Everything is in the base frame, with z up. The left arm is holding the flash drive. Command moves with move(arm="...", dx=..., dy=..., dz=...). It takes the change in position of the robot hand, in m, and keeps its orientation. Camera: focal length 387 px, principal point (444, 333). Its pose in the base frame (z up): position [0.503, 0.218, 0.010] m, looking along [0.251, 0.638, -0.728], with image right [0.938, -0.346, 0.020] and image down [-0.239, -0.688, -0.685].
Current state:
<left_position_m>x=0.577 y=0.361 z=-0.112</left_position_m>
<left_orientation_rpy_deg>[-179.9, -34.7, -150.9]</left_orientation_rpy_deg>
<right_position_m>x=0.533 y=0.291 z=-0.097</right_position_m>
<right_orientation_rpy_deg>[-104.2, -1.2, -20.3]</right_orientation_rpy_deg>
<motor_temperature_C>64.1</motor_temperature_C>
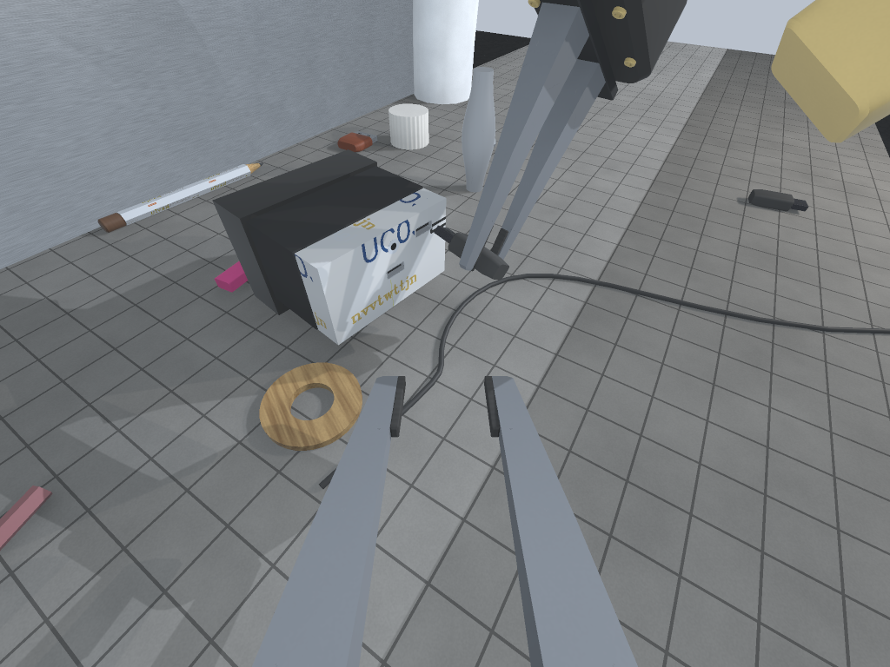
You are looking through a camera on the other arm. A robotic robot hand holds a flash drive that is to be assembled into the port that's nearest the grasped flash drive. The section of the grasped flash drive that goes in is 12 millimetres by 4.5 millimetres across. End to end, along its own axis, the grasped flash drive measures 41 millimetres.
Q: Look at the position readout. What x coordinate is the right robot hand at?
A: 0.533
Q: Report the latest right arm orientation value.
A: [-104.2, -1.2, -20.3]
